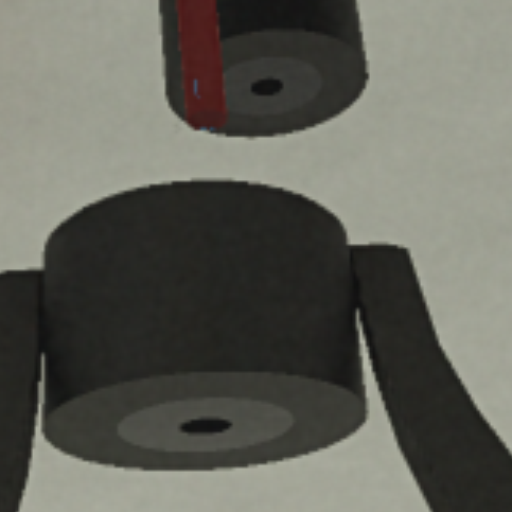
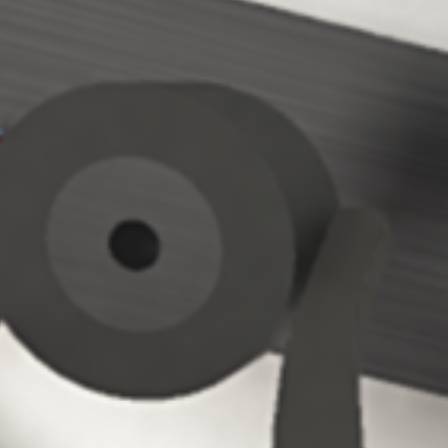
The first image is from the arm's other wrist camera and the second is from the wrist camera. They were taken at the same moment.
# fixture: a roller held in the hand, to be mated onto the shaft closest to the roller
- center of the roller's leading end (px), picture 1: (195, 246)
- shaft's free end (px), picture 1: (207, 120)
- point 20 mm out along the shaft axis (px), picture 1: (222, 286)
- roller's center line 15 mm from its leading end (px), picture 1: (202, 375)
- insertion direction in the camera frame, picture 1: [-0.08, -0.87, 0.49]
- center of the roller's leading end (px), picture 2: (203, 224)
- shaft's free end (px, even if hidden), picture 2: (225, 271)
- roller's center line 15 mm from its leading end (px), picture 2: (155, 239)
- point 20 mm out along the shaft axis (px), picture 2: (162, 295)
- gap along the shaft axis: 1.19 cm
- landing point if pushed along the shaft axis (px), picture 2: (239, 214)
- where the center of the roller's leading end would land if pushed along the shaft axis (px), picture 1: (187, 153)

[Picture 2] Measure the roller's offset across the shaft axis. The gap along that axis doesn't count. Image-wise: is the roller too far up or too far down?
Too far up

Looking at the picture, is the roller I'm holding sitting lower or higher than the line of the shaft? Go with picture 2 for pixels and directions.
higher

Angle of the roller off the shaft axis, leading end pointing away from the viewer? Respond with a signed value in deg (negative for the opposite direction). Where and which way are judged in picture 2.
1

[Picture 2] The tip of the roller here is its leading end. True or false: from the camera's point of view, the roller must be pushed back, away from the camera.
True

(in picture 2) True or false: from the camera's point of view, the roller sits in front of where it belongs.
True

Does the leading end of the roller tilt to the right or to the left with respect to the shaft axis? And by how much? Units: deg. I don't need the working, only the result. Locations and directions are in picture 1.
1° right

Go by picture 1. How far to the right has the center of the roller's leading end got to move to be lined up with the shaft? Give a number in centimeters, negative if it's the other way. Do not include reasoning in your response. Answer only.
0.25

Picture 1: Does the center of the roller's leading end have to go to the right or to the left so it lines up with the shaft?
right
